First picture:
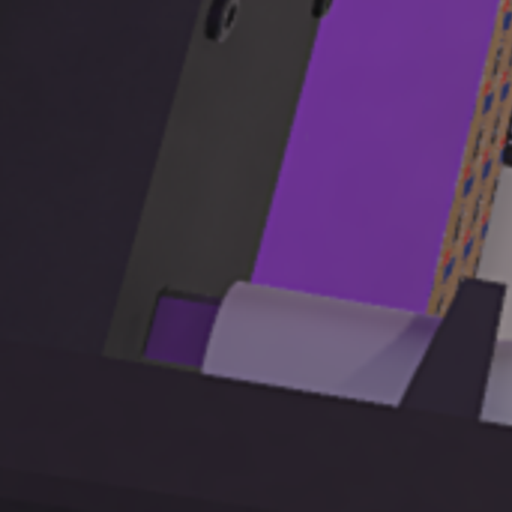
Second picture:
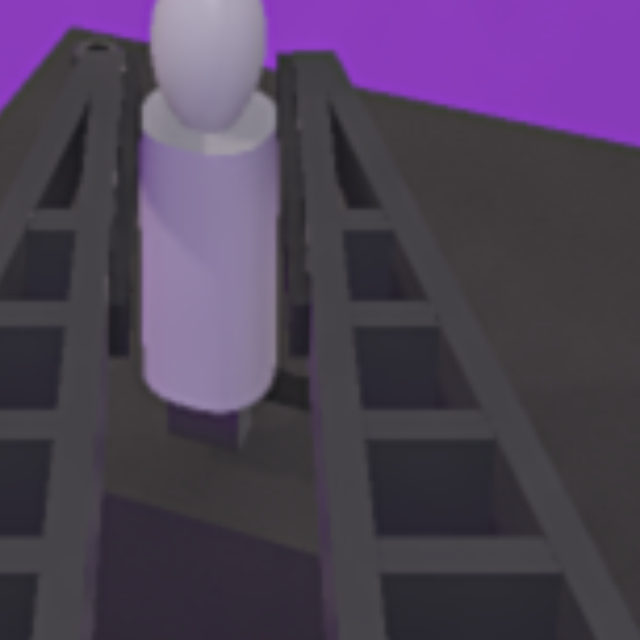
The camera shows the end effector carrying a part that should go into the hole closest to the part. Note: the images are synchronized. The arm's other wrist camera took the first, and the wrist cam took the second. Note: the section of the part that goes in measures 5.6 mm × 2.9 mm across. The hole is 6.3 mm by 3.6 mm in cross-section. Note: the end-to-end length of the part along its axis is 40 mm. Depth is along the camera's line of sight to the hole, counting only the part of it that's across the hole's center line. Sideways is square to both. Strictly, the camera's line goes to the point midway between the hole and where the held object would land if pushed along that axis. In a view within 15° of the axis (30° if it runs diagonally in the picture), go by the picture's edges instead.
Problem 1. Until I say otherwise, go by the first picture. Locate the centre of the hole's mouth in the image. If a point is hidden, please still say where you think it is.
[155, 320]

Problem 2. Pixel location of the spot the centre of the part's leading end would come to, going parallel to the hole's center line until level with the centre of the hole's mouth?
[131, 318]

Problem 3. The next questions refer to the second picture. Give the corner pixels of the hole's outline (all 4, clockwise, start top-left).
[248, 360], [324, 380], [310, 411], [233, 390]

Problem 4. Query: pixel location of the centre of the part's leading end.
[209, 430]

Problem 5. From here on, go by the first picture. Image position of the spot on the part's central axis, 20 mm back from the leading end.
[369, 359]

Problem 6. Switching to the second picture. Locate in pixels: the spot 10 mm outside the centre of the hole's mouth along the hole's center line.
[280, 281]

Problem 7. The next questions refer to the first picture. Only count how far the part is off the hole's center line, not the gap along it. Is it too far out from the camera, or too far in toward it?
Too far in toward the camera, 9.2 mm.

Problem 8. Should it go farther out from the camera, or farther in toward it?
Farther out from the camera, 9.2 mm.

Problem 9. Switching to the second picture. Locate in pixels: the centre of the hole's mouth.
[279, 385]

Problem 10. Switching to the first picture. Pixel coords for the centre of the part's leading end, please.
[156, 322]

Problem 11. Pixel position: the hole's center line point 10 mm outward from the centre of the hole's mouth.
[256, 337]

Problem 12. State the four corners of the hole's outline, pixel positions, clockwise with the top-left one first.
[158, 292], [170, 284], [152, 347], [140, 357]

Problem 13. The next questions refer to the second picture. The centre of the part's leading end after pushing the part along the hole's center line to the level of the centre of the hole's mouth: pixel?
[209, 455]

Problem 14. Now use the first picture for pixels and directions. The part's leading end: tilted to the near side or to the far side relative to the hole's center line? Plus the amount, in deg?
0°

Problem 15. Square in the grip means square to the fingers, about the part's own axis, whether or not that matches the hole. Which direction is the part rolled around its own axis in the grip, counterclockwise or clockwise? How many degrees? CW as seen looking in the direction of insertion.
21° clockwise
